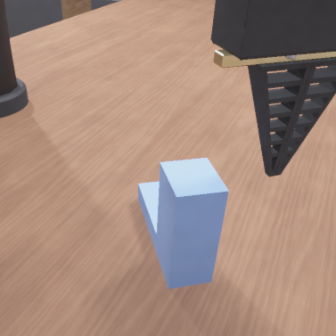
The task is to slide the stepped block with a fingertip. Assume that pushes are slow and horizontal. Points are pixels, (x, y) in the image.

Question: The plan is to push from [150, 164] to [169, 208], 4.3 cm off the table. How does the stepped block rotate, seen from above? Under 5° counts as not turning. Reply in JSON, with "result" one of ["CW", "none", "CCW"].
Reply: {"result": "CCW"}
